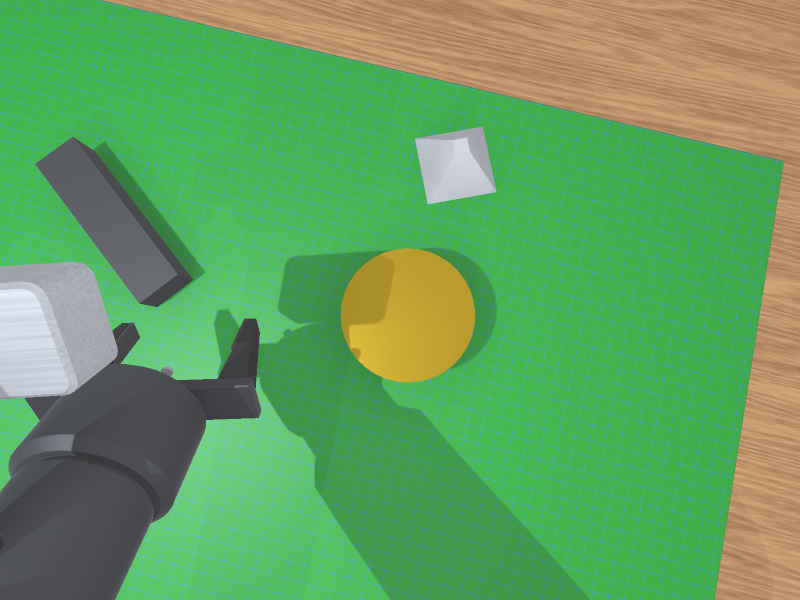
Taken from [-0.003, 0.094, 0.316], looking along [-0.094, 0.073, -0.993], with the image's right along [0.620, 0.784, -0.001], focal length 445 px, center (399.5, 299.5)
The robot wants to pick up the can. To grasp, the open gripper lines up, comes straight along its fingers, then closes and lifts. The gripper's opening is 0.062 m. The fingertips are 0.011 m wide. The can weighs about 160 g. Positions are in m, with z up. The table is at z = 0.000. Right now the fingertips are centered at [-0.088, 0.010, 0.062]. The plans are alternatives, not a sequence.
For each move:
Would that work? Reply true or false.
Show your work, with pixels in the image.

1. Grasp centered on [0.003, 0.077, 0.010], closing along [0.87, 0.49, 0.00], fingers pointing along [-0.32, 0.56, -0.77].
Open fingertips: [345, 358] and [430, 393]
Their height above the table: 0.010 m
Way in: clear.
The fingers overlap it by 0.007 m from their tips.
They meet a corner or a slope.
That's too steep for friction to hold.
Answer: false

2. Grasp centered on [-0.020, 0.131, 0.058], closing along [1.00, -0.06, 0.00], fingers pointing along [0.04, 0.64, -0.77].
Open fingertips: [402, 247] and [463, 334]
Their height above the table: 0.058 m
Way in: clear.
Between the pads: nothing. They close 0.026 m short of it.
Answer: false
